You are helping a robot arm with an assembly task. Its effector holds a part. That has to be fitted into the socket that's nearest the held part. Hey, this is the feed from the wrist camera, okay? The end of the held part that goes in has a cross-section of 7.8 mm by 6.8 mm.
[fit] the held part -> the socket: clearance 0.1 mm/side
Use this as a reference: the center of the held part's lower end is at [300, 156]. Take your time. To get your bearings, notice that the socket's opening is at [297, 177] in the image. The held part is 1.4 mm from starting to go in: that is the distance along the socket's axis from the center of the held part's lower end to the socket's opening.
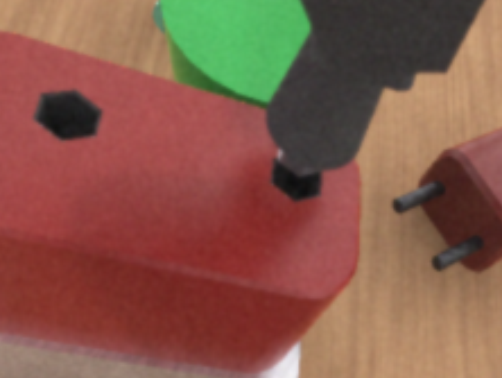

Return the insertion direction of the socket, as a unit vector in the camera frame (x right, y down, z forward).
[-0.39, 0.40, 0.83]

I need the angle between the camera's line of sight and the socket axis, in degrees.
40°

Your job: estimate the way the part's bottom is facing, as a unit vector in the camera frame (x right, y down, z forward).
[-0.36, 0.39, 0.84]

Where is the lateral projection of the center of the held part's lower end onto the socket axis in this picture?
[299, 172]

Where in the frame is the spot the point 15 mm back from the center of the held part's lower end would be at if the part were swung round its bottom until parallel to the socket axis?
[335, 89]

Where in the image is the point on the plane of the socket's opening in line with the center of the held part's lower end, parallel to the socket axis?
[297, 161]

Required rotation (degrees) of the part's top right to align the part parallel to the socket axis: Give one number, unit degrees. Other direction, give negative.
1

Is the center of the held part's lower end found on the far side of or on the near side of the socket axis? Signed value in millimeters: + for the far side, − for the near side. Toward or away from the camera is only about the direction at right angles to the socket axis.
2.7
